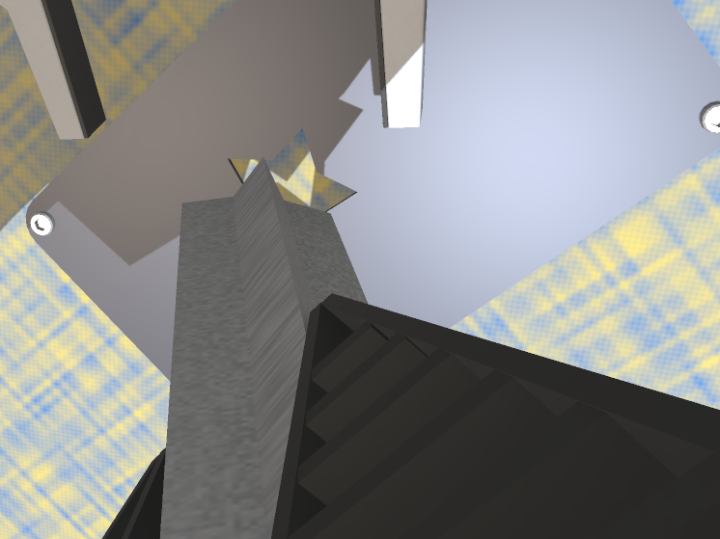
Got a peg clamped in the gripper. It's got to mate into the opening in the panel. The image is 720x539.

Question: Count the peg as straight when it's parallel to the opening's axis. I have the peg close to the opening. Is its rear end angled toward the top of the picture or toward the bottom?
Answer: Bottom
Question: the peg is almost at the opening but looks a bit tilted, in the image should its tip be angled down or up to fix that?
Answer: its tip should be angled down.
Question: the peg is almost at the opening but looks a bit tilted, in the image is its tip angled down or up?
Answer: its tip is angled up.
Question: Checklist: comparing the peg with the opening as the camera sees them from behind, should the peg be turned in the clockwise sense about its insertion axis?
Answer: Yes
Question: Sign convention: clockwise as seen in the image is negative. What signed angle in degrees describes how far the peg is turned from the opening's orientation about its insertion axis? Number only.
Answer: 5
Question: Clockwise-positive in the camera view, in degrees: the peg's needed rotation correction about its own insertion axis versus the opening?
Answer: 5°
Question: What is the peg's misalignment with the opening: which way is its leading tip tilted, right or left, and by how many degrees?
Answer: Left, 16 degrees
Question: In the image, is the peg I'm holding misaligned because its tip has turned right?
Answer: No
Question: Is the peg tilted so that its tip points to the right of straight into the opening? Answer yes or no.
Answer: no
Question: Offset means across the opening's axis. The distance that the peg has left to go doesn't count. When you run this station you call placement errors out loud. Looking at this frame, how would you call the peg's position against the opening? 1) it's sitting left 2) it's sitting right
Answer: 1
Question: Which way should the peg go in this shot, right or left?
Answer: It should go right.
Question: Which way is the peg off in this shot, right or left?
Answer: It's off to the left.
